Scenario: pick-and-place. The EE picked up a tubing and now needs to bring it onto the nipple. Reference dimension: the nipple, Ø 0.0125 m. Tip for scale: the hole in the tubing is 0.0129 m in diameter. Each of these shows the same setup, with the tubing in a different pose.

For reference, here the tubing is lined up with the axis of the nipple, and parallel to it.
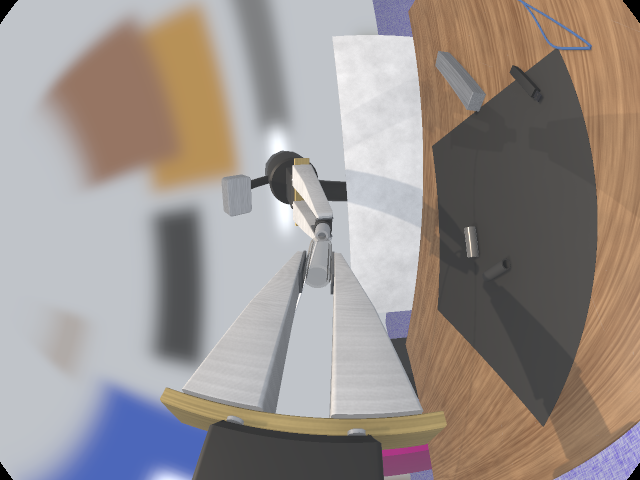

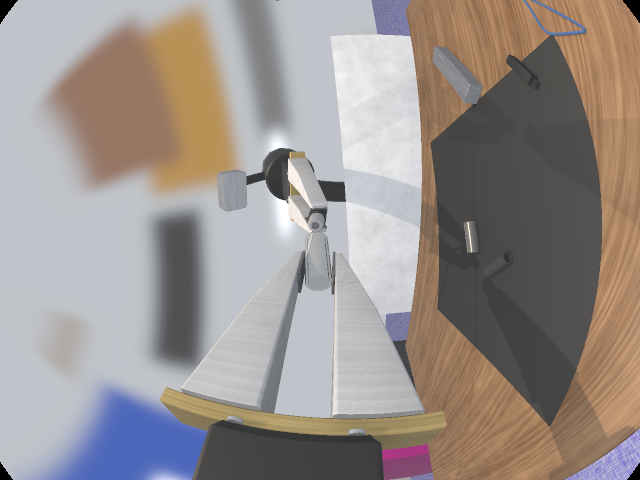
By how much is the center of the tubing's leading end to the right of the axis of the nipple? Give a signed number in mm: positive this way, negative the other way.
2.6

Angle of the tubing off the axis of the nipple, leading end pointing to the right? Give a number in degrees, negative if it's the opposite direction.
-8.8

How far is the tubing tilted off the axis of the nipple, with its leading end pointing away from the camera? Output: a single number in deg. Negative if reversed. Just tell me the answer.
-14.3

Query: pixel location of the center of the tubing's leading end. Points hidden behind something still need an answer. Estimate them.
(316, 239)

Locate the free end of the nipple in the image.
(315, 225)

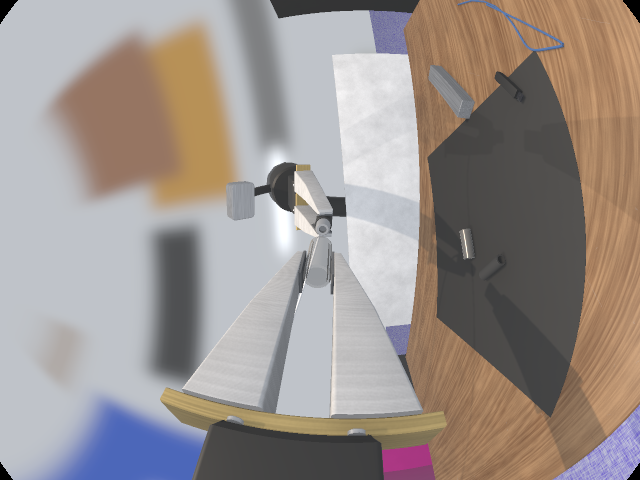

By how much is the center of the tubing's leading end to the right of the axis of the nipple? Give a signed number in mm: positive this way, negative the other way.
0.5

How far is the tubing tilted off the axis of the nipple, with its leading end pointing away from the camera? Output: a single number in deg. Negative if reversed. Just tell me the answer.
-5.0

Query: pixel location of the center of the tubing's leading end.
(320, 246)

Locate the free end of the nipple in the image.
(322, 229)

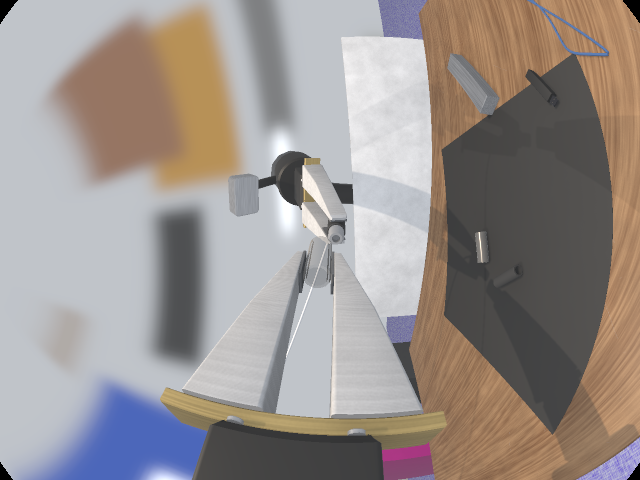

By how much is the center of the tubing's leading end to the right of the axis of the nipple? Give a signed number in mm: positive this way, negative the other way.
-10.7

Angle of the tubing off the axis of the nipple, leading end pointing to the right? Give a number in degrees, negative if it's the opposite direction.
-0.9

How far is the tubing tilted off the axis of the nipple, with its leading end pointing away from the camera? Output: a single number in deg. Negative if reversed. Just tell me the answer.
-0.6

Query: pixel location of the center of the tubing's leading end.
(320, 246)

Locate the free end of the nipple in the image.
(336, 238)

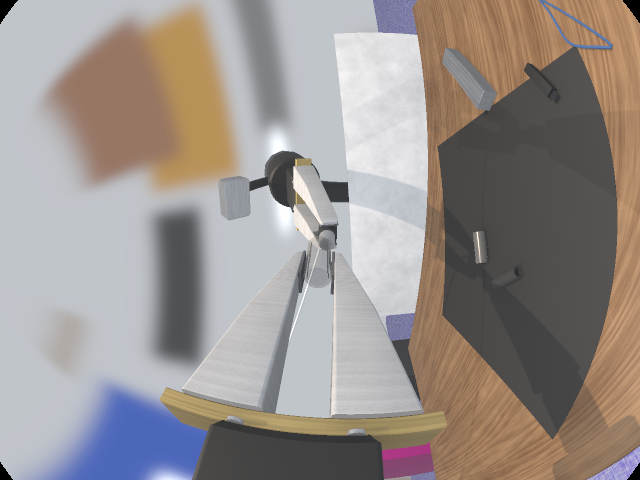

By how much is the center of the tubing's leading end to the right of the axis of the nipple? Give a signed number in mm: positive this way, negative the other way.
-5.2

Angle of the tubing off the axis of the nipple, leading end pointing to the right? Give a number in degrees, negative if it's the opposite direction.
-2.3

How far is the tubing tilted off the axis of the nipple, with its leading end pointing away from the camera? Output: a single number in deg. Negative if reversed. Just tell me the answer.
0.0

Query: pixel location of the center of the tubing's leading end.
(319, 246)

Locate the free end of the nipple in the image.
(326, 244)

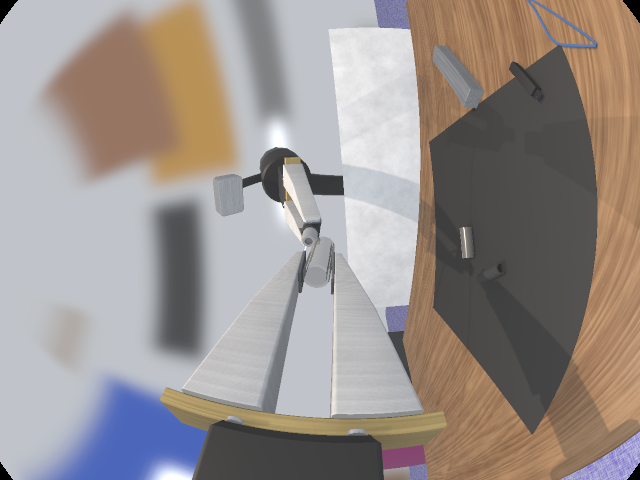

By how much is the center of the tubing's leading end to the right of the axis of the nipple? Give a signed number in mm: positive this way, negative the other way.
11.6

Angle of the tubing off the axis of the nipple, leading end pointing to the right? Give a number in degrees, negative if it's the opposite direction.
4.0

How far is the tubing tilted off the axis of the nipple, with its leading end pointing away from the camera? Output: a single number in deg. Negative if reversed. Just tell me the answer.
2.3

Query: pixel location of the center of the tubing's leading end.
(323, 246)

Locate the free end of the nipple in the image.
(308, 241)

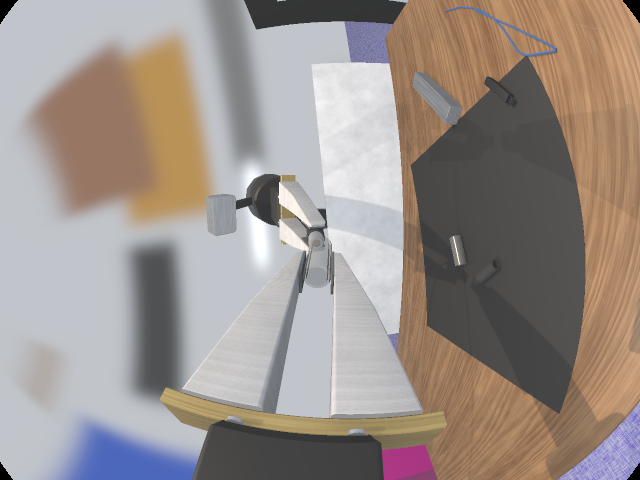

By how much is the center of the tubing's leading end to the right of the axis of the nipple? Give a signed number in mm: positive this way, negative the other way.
3.0

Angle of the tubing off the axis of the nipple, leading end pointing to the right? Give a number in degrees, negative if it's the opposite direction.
6.9

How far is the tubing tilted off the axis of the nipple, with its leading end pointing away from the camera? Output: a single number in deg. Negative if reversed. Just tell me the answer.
-7.2

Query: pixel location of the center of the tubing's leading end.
(320, 246)

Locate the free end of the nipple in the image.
(316, 243)

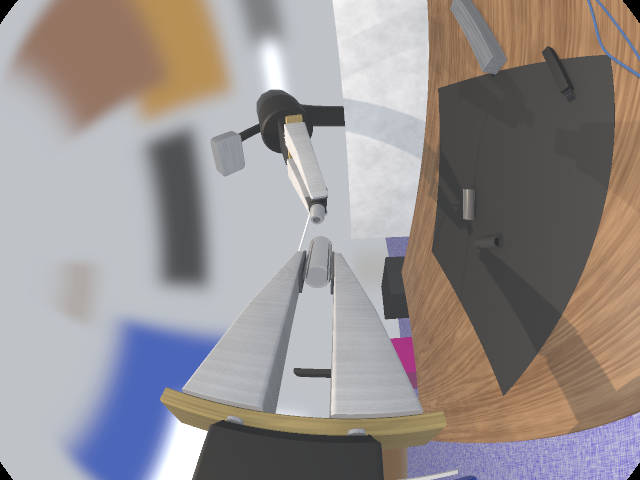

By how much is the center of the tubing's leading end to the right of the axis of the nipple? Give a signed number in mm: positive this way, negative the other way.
4.5

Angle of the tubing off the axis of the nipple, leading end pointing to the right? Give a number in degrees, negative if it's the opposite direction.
2.1

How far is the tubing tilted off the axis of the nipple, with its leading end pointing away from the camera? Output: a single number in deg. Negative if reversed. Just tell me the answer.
21.4

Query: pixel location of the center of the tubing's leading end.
(320, 246)

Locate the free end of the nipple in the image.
(316, 219)
